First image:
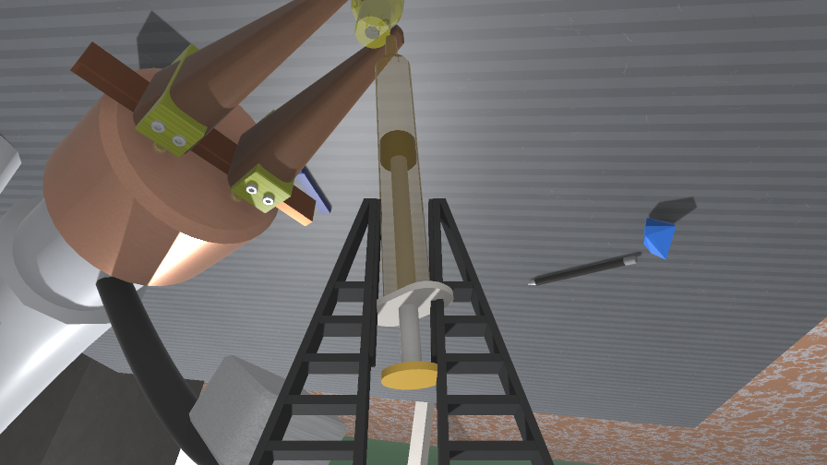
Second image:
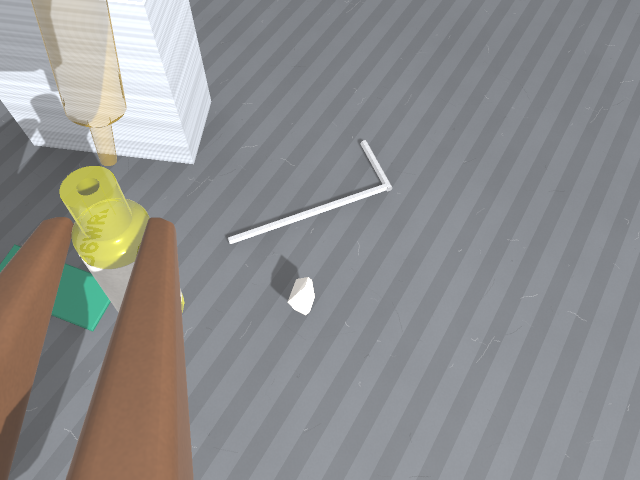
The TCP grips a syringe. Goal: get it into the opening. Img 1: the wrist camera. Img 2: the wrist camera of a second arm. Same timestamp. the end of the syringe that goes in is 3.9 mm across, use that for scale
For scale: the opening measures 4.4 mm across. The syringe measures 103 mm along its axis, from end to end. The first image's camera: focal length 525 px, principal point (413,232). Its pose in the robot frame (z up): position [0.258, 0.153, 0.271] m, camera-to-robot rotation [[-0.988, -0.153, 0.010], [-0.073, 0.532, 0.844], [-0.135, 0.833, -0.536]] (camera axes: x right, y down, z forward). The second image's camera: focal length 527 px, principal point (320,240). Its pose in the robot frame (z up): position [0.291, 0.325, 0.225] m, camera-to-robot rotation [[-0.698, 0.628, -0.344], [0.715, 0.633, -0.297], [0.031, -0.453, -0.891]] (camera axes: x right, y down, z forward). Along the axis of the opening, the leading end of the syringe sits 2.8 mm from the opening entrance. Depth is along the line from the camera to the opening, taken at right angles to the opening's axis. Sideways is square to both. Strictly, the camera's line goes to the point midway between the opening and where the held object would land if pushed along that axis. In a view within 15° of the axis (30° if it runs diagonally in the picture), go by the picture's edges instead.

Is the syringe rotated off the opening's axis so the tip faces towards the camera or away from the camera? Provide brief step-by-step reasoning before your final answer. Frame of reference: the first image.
If it were straight, the syringe would be seen about 33° from end-on
It's seen about 36° from end-on
Its back end leans 36 - 33 = 3° away from the camera, so its tip points towards the camera
Final answer: Towards
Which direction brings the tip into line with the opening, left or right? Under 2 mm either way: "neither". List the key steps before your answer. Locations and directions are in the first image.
Tip at (390,39), opening at (372,32)
Gap along the axis ≈ 2.8 mm
Pushed straight in, it lands at (391,34)
Its miss has a component of 19.2 px right
Scale that way ≈ 3.33 px/mm
Offset = 19.2 / 3.33 = 5.8 mm
Final answer: Left
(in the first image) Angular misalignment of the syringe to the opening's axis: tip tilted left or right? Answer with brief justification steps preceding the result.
Tip at (390,39)
50 mm back along its center line: (399,166)
If it were straight, that would be at (373,156)
The difference has a component of 26.9 px right
At about 4.1 px/mm, that's 26.9 / 4.1 = 6.6 mm
Its back end leans asin(6.6 / 50) = 8° that way, so its tip points left
Final answer: Left
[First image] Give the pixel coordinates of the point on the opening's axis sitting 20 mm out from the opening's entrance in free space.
(364,72)
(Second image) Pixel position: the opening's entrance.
(88,186)
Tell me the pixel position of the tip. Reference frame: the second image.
(108,160)
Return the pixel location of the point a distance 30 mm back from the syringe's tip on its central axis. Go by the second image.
(74,18)
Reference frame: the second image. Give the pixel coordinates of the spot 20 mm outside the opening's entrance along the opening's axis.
(45,108)
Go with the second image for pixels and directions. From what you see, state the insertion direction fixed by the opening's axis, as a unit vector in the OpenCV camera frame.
[-0.02, 0.55, 0.83]
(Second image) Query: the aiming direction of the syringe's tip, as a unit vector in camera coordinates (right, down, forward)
[-0.15, 0.58, 0.80]
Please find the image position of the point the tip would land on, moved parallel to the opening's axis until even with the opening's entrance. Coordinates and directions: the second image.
(113,169)
